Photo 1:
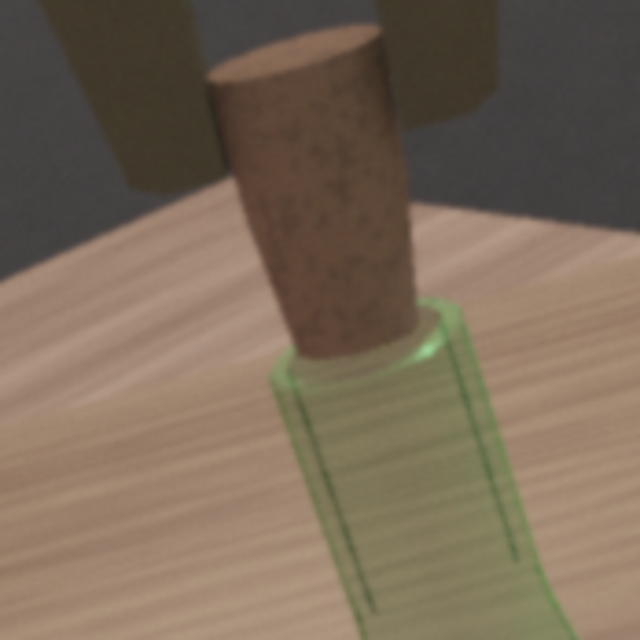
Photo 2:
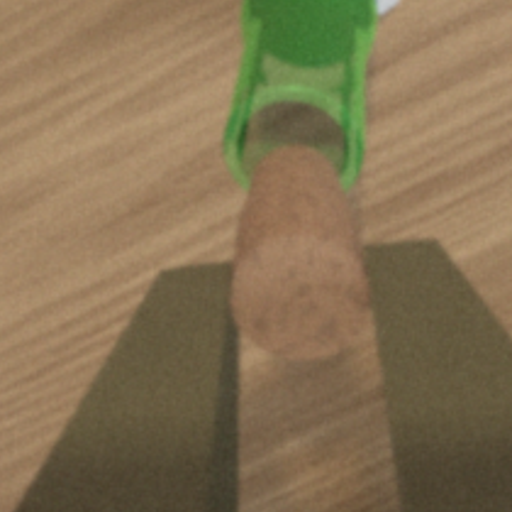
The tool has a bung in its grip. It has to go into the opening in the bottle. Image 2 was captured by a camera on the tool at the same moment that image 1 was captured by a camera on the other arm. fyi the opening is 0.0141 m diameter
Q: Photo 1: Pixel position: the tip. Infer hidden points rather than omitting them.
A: [357, 336]

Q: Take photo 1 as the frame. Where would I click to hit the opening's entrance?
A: [363, 342]

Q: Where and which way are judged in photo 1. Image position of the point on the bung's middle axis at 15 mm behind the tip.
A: [318, 163]

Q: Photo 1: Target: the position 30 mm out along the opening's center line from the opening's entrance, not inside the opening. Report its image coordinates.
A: [250, 6]

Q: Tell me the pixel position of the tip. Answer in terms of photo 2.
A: [295, 184]

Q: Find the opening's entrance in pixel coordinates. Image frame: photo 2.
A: [292, 151]

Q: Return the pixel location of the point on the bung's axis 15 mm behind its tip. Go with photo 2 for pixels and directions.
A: [298, 250]

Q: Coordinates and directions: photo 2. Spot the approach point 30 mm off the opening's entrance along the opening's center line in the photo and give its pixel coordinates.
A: [273, 309]

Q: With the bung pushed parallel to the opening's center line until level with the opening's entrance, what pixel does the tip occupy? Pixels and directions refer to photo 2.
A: [295, 176]

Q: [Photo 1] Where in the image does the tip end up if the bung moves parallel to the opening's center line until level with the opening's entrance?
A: [364, 356]

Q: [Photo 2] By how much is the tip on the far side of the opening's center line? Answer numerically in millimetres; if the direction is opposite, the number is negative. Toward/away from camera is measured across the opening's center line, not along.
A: 3.5

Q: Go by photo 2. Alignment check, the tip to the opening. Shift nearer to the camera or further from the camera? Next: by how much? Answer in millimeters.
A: 3.5 mm nearer

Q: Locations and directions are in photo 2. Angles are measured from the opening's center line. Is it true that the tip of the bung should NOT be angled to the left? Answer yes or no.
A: yes

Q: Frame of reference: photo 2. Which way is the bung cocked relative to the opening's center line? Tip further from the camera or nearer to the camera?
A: further

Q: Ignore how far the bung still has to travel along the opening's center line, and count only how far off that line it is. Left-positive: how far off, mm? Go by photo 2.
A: -0.8 mm

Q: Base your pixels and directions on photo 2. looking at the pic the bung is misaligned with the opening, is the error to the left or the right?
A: to the right

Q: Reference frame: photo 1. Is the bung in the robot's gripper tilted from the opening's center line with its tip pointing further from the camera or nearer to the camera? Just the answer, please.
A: nearer

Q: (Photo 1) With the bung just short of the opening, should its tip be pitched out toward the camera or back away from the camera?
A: Back away from the camera
